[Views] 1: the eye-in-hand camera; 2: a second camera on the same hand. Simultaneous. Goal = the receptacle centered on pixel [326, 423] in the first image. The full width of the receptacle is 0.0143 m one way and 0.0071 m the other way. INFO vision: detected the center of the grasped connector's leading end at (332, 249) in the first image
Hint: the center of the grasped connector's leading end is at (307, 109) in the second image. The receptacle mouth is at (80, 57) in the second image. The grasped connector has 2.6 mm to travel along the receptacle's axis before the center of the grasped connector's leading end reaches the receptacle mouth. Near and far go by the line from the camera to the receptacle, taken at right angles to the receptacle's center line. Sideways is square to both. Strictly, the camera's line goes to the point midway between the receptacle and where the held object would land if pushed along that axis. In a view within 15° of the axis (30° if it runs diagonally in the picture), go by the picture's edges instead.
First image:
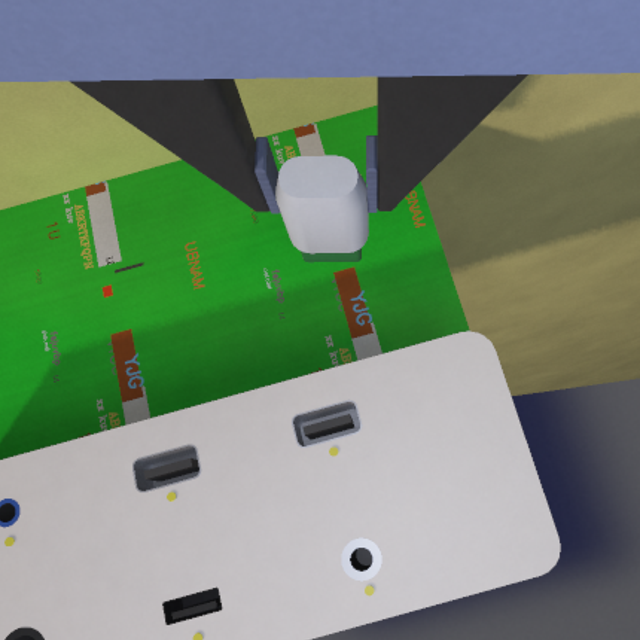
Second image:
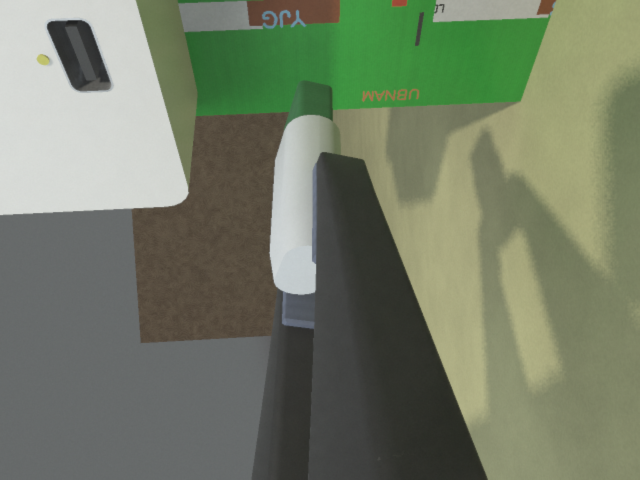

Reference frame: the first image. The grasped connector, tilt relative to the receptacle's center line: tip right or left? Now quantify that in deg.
1° left

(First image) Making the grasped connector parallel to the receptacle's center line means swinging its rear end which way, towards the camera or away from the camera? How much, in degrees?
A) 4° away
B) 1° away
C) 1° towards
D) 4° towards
A

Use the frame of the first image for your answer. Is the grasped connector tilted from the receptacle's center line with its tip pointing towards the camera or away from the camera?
away

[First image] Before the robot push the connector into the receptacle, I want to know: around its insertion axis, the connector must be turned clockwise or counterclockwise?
Counterclockwise

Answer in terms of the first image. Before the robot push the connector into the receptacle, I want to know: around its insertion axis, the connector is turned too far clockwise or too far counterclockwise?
Too far clockwise

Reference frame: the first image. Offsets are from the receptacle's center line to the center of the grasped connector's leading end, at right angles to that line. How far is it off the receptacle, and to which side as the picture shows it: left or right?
16 mm to the right

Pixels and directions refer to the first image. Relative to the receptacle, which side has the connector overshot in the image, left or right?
Right

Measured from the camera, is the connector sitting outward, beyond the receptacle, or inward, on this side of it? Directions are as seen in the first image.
Outward

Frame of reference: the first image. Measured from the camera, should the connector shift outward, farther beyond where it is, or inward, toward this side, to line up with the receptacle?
Inward
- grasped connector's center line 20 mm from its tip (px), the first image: (325, 213)
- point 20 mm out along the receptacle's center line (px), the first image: (314, 408)
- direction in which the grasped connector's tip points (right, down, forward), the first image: [0.03, 0.19, 0.98]
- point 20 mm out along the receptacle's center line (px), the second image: (56, 138)
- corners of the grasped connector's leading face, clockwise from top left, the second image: (299, 78), (333, 85), (314, 138), (282, 131)
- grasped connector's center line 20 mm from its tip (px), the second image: (305, 191)
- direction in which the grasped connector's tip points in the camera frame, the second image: [0.00, -0.82, 0.57]
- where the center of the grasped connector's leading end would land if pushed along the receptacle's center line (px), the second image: (306, 100)
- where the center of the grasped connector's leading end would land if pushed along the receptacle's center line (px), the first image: (333, 254)

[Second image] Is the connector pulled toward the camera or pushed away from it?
pushed

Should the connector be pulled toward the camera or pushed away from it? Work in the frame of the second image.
pulled
